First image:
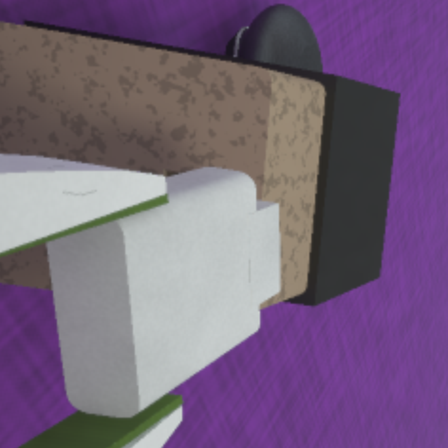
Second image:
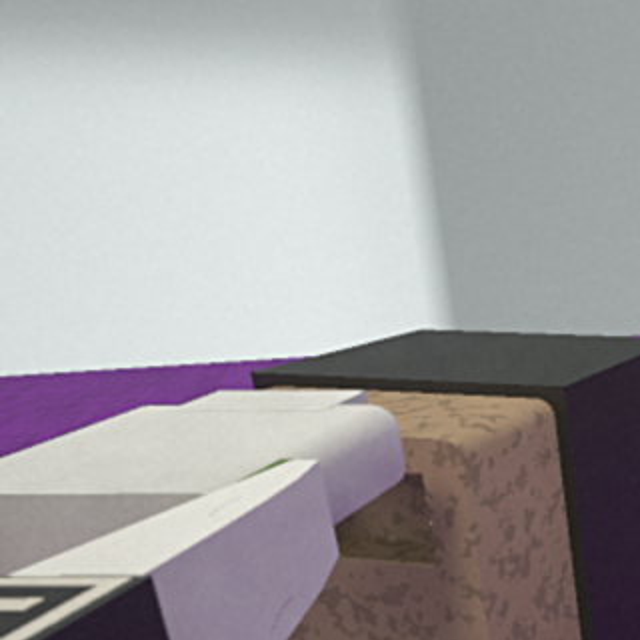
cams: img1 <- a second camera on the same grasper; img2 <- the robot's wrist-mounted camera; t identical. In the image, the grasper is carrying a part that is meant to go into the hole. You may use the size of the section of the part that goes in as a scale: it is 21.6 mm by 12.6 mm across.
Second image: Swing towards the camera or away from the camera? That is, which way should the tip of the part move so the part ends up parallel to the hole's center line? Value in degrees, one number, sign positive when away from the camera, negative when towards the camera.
-9
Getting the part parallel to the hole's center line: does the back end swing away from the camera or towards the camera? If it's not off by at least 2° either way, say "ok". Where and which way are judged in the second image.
Away
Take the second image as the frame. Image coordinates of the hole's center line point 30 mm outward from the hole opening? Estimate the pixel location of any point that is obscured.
(196, 594)
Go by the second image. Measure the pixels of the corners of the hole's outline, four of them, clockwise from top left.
(286, 467), (420, 475), (435, 565), (303, 555)
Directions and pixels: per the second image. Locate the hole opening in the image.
(360, 516)
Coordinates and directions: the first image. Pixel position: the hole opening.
(196, 227)
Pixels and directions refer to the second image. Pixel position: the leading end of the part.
(305, 428)
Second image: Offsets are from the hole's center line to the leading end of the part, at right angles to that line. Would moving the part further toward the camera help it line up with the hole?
No
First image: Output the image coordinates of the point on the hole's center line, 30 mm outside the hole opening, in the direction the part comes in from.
(91, 243)
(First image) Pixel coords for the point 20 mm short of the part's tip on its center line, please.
(190, 272)
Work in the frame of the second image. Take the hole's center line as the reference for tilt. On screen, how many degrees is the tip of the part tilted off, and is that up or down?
6°, up
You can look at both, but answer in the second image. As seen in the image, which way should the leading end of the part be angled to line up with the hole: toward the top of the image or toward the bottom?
bottom
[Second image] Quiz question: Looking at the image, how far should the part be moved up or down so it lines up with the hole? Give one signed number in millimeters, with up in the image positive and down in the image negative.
-15.8 mm
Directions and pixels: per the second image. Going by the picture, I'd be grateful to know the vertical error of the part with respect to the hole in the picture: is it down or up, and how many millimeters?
Up, 15.8 mm
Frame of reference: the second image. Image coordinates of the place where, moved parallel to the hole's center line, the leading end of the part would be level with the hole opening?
(342, 416)
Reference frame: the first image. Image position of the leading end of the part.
(253, 242)
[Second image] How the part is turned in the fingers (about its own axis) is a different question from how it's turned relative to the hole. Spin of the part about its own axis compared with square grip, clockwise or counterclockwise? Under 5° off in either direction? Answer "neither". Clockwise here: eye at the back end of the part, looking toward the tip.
neither
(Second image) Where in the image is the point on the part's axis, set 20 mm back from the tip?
(212, 474)
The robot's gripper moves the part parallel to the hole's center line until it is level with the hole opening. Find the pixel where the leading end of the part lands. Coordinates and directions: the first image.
(271, 238)
